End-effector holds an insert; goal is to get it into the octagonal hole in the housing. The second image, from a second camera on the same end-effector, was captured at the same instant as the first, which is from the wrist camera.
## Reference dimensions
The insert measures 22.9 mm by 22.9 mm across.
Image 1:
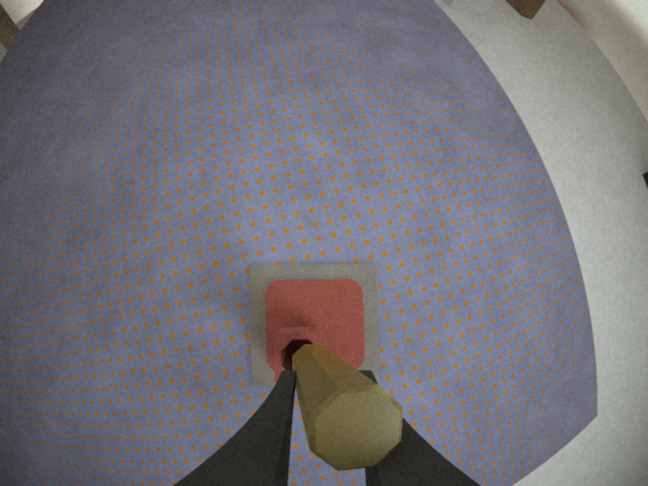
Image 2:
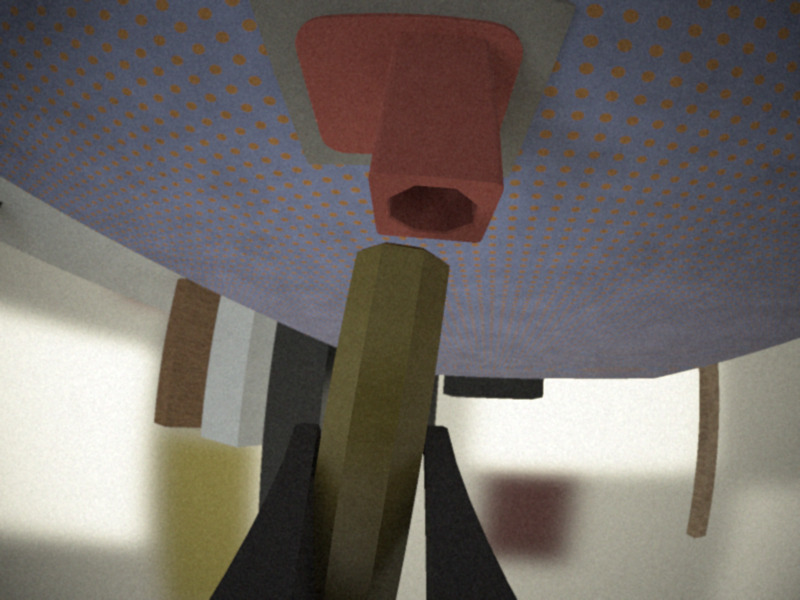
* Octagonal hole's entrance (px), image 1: (300, 358)
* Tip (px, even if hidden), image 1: (312, 363)
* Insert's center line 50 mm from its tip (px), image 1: (327, 385)
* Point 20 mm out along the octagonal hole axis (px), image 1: (300, 364)
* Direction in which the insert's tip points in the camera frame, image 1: [-0.16, 0.20, 0.97]
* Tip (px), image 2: (403, 261)
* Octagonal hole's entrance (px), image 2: (432, 212)
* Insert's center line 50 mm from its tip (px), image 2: (369, 461)
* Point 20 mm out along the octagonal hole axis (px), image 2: (428, 280)
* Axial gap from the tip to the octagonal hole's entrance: 16 mm
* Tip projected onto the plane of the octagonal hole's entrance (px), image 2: (408, 209)
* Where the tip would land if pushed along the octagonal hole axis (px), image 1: (311, 359)
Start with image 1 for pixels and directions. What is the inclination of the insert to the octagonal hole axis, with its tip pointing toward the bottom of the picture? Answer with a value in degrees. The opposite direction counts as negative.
0
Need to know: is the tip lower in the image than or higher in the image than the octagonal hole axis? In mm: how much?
0 mm
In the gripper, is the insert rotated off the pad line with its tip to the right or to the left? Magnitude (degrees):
Left, 9 deg
